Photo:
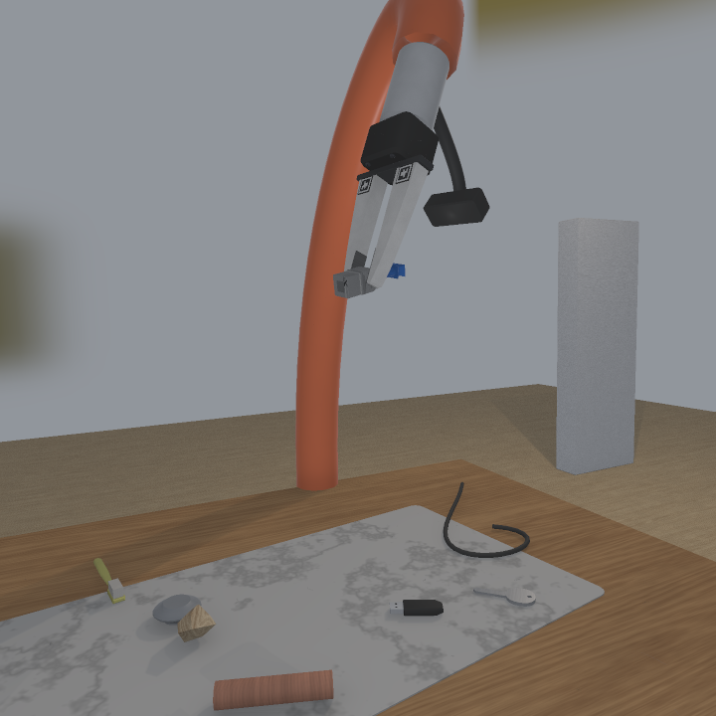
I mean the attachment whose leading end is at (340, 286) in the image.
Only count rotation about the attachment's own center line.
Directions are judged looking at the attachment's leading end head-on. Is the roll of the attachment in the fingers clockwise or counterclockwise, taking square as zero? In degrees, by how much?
11° clockwise
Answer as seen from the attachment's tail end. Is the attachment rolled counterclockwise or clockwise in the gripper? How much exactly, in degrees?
11° counterclockwise
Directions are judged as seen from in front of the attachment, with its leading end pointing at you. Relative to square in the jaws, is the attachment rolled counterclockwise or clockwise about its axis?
clockwise
